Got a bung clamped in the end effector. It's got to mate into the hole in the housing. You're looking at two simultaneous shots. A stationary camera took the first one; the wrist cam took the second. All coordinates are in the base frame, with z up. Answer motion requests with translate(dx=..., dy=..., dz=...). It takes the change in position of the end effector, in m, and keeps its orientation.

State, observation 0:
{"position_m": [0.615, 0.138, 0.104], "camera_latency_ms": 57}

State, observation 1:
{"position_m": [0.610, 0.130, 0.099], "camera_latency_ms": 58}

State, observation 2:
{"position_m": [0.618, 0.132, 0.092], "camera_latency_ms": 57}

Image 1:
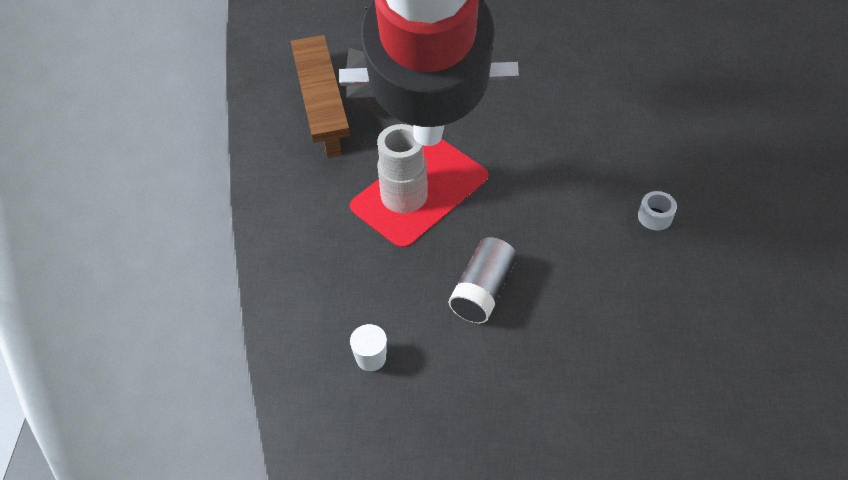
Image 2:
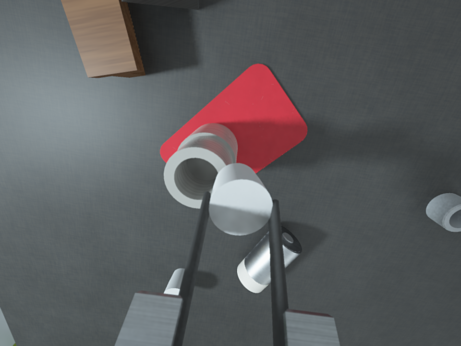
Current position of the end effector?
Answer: [0.618, 0.132, 0.092]
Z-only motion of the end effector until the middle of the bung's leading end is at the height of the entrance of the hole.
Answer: translate(dx=0.000, dy=0.000, dz=-0.002)
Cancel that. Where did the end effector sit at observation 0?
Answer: [0.615, 0.138, 0.104]
